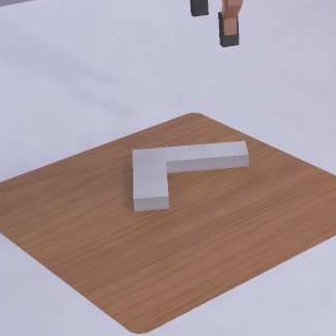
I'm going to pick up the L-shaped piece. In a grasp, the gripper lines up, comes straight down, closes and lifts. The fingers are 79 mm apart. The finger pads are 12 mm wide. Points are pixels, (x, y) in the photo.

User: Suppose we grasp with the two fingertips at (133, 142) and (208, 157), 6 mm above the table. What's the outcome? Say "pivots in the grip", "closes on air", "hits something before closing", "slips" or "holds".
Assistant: hits something before closing
